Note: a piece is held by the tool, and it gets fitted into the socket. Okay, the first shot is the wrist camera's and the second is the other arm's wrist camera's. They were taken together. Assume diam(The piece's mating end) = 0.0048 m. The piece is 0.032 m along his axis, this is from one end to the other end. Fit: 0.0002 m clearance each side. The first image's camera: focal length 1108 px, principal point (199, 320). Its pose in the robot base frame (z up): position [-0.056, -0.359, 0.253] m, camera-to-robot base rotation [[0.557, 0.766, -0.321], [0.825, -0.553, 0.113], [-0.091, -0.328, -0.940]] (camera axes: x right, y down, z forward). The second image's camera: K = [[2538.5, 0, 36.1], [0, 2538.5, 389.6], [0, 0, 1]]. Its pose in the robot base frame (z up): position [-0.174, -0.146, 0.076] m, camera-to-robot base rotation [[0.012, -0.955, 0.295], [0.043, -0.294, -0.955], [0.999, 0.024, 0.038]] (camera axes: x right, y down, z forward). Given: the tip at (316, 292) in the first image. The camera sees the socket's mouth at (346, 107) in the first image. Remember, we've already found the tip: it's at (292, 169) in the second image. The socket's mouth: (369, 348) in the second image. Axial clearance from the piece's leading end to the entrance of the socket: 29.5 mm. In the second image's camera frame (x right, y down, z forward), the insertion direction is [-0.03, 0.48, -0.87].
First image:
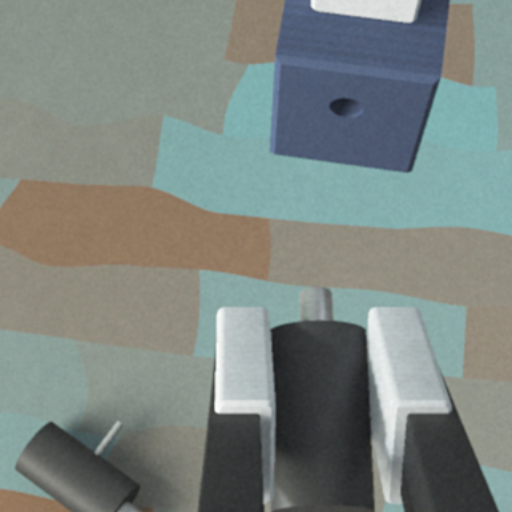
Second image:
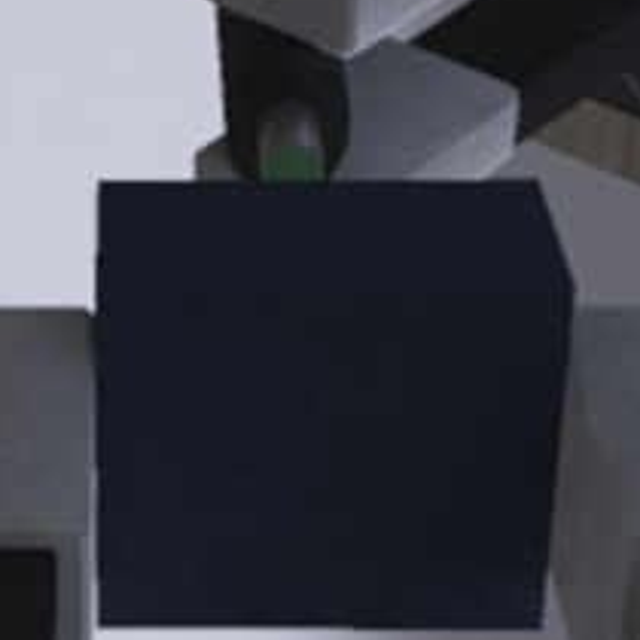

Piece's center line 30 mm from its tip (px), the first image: (322, 498)
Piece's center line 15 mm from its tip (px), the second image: (280, 66)
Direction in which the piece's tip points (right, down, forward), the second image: [-0.02, 0.62, -0.78]
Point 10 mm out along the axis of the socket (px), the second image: (356, 280)
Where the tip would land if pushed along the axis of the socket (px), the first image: (341, 119)
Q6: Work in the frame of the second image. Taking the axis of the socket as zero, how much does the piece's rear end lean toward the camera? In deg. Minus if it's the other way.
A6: 9
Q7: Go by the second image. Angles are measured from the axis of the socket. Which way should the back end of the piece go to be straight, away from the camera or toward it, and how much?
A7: Away from the camera, 9 degrees.
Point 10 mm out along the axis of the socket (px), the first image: (337, 165)
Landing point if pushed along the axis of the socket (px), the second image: (318, 353)
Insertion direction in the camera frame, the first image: [0.17, -0.92, 0.36]
